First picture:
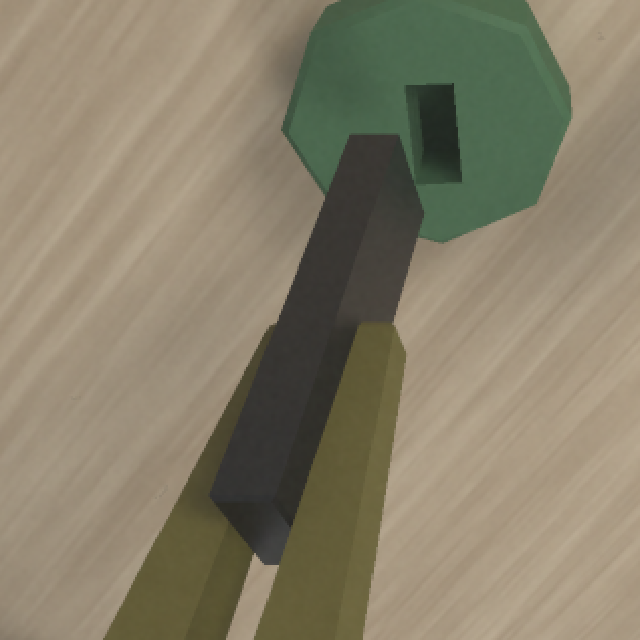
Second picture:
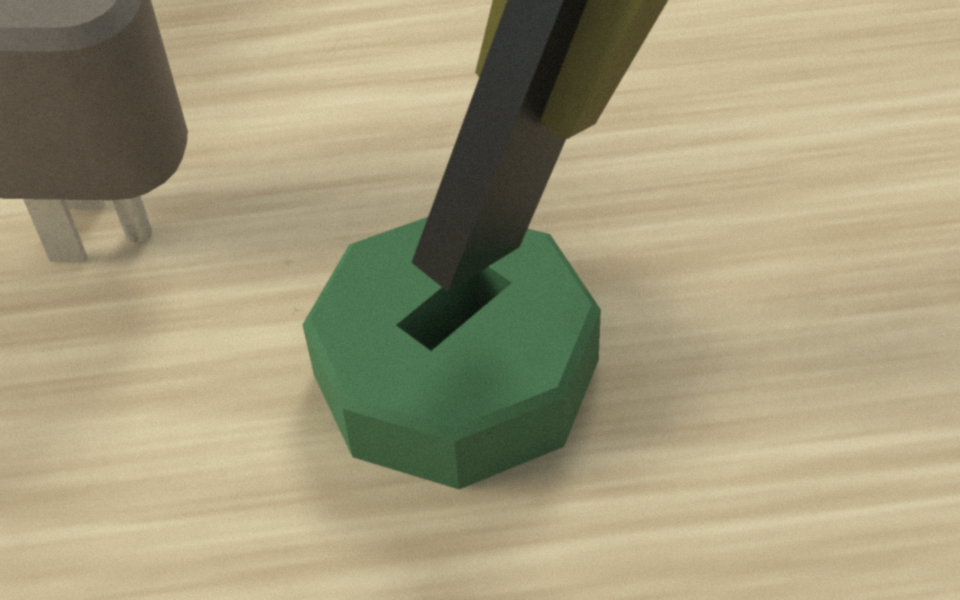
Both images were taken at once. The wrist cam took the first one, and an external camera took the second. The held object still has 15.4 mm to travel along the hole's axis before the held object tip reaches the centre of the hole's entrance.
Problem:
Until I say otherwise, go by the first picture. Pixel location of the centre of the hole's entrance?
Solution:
[434, 134]
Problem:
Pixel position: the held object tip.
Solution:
[389, 173]
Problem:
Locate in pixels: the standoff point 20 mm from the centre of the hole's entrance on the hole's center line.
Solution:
[421, 195]
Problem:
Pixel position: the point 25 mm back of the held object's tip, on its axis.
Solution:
[341, 317]
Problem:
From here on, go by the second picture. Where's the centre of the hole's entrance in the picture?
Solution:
[454, 303]
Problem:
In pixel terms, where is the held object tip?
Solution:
[465, 257]
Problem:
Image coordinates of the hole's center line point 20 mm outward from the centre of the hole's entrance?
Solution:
[446, 213]
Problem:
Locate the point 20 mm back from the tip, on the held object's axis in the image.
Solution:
[510, 146]
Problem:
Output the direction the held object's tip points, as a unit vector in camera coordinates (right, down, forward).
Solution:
[-0.30, 0.71, 0.64]
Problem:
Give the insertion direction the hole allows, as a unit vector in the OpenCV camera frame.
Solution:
[0.04, 0.64, 0.77]
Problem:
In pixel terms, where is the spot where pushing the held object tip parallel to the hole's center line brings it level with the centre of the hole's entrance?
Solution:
[471, 325]
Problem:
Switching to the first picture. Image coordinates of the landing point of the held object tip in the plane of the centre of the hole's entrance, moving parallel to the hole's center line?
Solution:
[402, 128]
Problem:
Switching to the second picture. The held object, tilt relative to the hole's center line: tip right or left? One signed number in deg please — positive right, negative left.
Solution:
-20
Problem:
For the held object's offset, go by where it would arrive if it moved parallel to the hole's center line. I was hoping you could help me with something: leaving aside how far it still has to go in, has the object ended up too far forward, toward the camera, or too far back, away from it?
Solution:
forward
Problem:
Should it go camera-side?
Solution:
No.
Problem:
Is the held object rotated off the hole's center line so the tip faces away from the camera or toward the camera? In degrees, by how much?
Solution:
7° toward
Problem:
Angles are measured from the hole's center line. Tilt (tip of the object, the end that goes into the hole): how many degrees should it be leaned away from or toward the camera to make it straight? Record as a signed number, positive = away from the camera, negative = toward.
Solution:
7°
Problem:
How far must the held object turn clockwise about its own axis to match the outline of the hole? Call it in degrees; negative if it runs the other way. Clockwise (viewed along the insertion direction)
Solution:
3
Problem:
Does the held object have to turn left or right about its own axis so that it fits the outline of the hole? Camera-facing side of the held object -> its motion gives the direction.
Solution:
left
